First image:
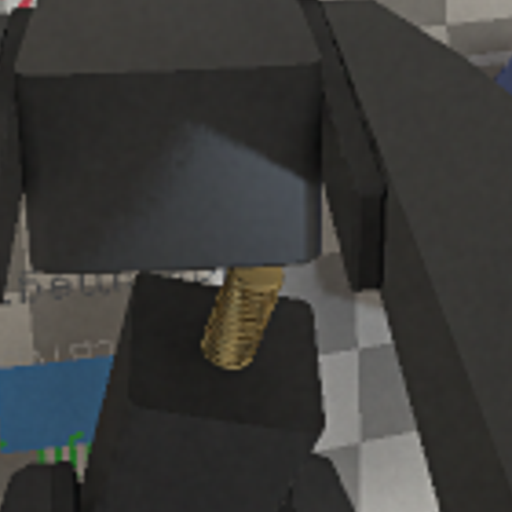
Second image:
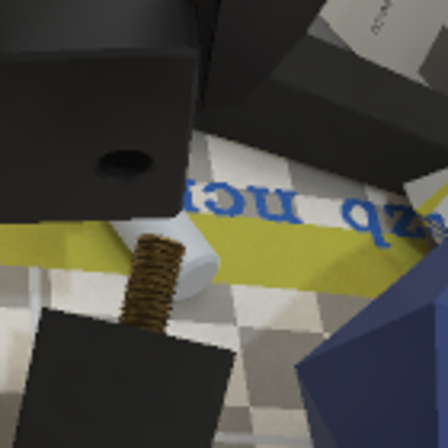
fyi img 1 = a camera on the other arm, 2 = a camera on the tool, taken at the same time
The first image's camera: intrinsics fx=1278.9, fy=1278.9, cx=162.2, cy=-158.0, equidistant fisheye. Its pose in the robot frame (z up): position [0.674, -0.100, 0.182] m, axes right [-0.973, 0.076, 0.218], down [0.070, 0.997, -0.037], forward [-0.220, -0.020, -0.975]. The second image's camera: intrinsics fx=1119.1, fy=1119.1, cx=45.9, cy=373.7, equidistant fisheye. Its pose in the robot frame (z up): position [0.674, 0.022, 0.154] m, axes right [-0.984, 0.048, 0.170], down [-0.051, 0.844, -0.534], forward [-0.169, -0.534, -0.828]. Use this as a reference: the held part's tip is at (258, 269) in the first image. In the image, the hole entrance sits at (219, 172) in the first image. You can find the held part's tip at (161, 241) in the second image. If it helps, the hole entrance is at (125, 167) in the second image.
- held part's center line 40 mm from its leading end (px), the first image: (166, 498)
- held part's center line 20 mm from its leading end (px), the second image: (122, 410)
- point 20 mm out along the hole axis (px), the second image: (134, 316)
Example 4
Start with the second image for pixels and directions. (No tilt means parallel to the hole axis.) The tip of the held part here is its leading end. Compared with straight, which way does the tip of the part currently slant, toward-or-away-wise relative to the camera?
Toward the camera
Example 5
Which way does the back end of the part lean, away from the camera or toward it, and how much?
Away from the camera, 14 degrees.
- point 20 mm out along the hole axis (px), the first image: (223, 341)
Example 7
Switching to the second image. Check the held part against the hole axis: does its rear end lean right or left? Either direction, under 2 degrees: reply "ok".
left
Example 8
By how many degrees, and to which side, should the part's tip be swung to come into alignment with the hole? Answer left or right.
16 degrees, left
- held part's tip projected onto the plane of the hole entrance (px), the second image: (155, 162)
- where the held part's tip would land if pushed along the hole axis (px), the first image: (256, 173)
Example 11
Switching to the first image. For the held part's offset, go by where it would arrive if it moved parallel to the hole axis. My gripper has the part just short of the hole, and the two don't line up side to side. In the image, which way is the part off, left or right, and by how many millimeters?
Right, 3.7 mm
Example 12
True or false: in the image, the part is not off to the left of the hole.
True
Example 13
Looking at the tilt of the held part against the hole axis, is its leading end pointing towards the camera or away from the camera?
towards
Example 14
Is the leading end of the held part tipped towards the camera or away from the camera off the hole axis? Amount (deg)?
towards, 14 degrees
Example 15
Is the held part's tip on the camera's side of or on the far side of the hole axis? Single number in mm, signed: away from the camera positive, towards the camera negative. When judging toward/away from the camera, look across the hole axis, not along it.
-0.5
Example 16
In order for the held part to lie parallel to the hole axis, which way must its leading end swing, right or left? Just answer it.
left
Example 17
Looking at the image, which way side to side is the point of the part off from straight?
Right
